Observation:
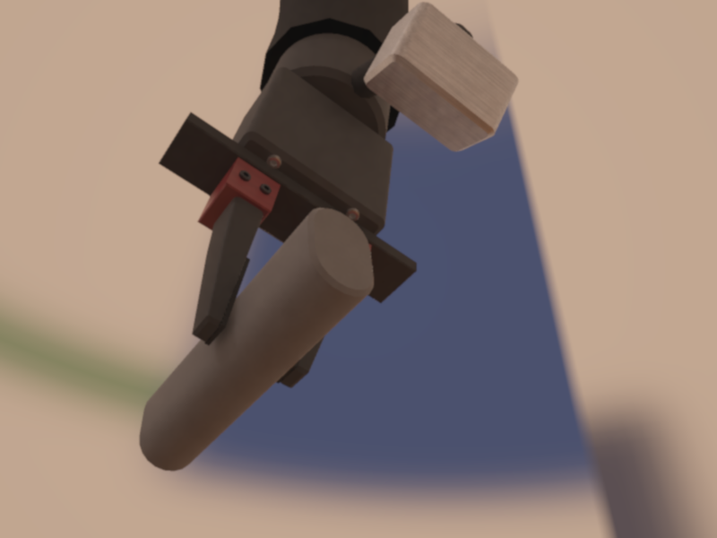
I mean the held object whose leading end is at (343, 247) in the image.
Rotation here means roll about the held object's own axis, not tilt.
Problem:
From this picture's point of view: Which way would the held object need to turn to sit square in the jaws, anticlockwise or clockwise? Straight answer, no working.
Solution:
Clockwise
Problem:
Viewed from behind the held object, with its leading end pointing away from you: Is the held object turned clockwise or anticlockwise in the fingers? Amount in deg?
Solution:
Clockwise, 12 degrees
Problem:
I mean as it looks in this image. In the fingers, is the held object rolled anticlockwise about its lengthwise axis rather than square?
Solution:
Yes
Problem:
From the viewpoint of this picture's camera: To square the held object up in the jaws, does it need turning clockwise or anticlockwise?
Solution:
Clockwise
